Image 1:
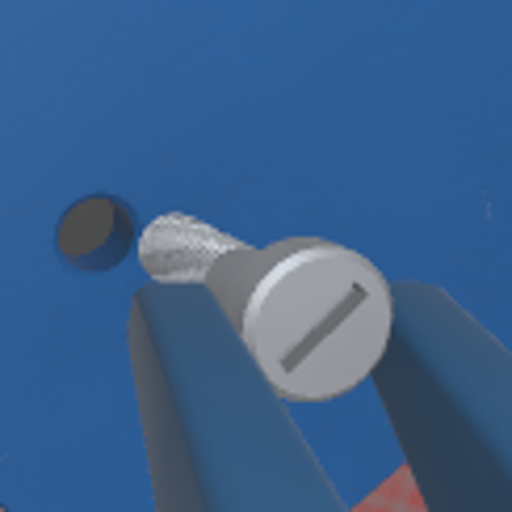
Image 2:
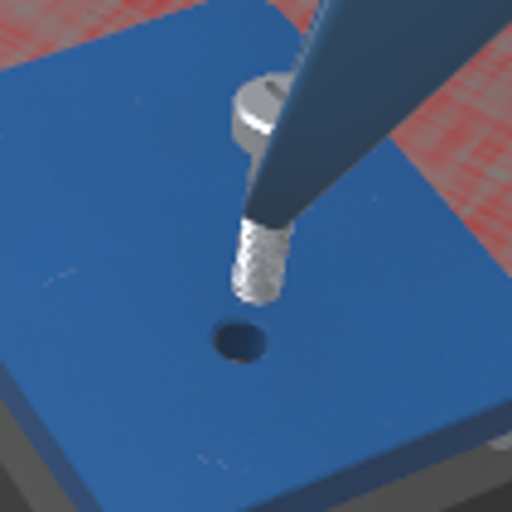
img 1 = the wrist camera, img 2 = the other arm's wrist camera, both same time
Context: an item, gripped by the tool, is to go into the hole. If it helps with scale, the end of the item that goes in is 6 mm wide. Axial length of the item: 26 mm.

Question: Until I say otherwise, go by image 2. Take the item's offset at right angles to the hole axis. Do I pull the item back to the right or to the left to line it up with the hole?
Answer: left

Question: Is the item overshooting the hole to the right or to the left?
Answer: right

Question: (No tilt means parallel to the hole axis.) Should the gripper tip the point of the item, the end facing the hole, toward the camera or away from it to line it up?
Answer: Away from it

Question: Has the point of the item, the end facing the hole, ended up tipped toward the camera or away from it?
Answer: Toward the camera

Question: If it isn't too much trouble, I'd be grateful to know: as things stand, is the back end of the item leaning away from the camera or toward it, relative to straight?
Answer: Away

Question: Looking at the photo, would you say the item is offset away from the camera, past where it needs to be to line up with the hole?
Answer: Yes

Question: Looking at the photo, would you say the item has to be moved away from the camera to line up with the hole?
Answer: No
